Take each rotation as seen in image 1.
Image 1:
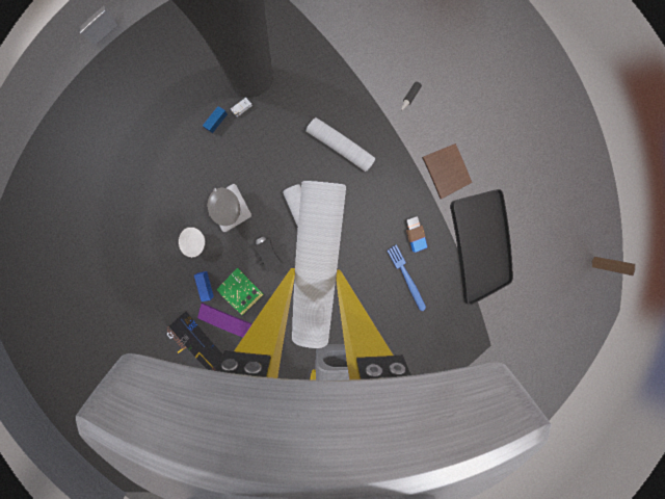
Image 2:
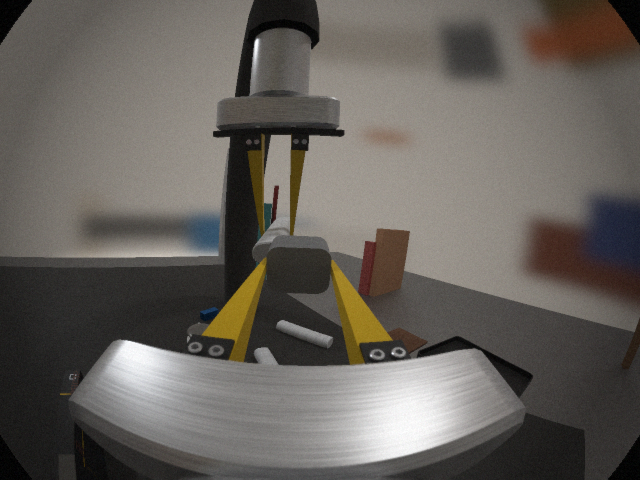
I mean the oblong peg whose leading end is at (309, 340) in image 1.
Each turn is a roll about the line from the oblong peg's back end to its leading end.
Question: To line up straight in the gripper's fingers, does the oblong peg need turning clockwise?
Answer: No
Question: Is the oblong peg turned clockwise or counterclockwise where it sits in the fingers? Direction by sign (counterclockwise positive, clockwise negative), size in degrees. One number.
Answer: -9
